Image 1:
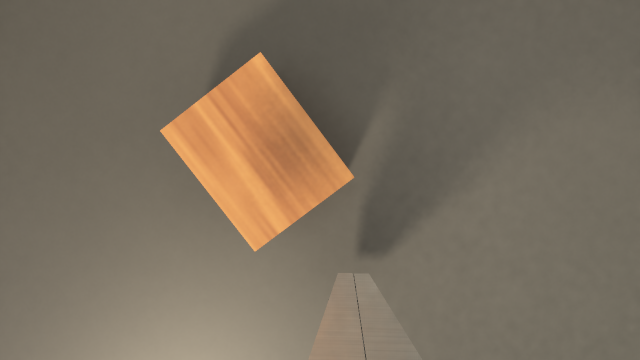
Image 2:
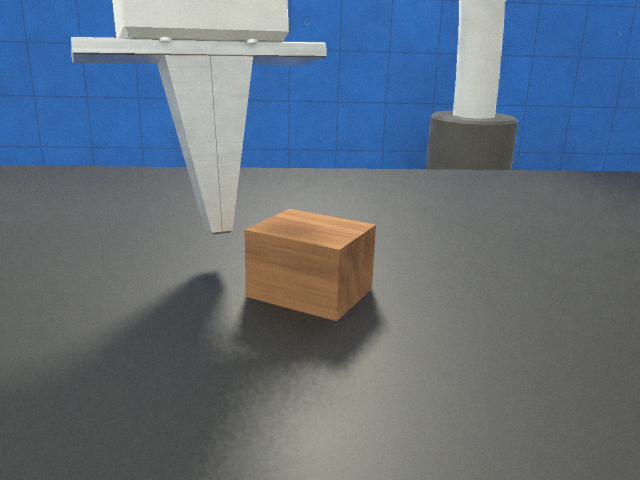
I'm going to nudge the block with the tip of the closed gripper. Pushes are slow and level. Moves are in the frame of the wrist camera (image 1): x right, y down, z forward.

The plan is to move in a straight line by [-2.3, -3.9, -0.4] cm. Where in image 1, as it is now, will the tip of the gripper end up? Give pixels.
[270, 158]

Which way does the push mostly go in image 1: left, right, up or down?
up

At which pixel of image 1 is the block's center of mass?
[264, 152]

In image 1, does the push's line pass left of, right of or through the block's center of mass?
Through it

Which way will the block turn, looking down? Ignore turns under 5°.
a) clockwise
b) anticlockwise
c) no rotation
c

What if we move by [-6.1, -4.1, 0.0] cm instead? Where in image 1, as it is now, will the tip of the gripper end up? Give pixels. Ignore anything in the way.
[143, 151]

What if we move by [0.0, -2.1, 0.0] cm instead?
[352, 222]
